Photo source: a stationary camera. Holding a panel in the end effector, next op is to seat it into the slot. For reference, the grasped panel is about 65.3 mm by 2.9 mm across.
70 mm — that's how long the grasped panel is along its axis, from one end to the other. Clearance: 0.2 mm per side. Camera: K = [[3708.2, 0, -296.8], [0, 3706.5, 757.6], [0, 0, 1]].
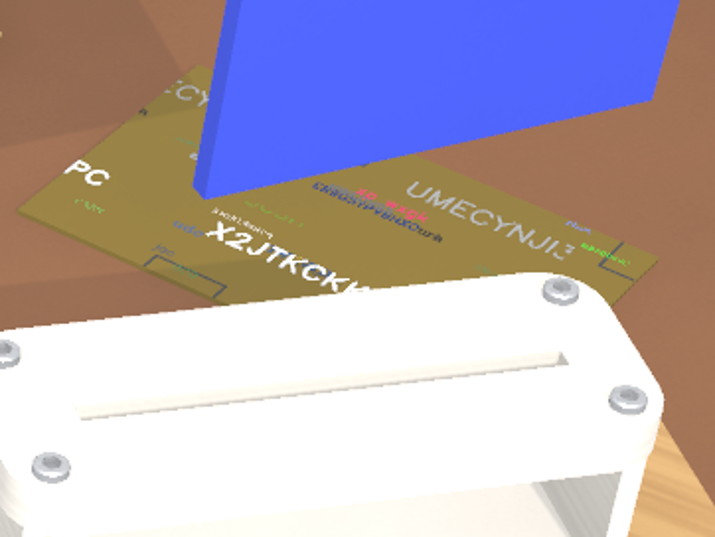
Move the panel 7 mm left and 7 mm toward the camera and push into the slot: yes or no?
No. Tilt the panel's back end 2.2 degrees left, pivoting on its bottom. Turn it 12.9 degrees clockwise, as seen from its back end. Then make that move, and push it straight in.

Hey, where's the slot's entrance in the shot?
(325, 382)

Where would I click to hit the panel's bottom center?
(426, 143)

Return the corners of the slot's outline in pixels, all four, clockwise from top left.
(75, 403), (561, 347), (570, 362), (82, 419)

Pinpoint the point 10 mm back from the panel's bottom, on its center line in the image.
(443, 74)

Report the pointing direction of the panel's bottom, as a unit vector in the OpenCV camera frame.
[-0.06, 0.73, 0.68]

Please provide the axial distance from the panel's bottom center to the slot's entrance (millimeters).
34

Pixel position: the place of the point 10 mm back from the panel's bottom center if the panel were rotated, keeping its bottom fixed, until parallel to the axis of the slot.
(439, 74)

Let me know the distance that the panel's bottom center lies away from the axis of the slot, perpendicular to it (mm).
10
